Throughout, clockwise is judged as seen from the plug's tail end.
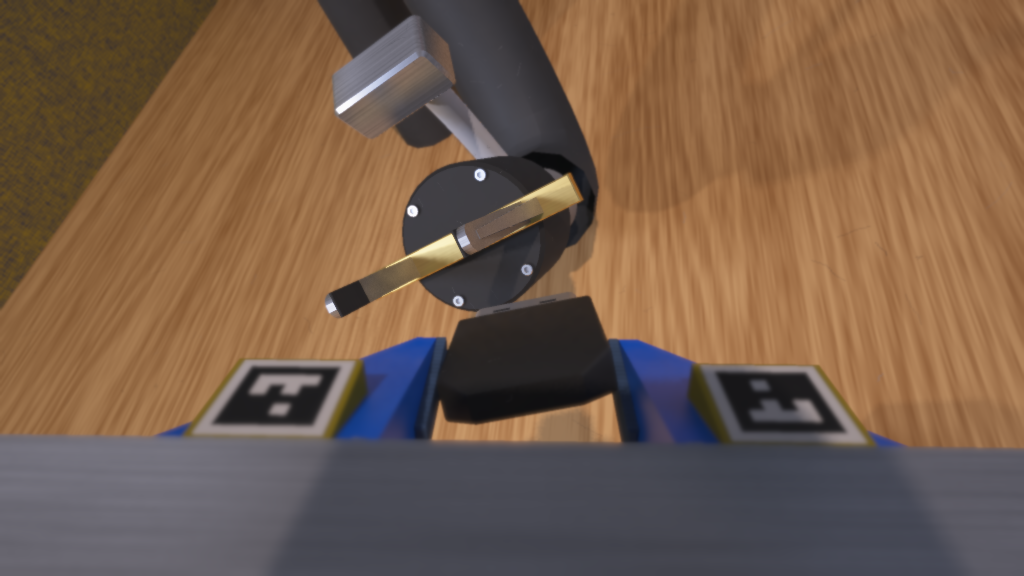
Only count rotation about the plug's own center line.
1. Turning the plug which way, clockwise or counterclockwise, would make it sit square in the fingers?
clockwise
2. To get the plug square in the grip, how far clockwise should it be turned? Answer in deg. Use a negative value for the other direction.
12
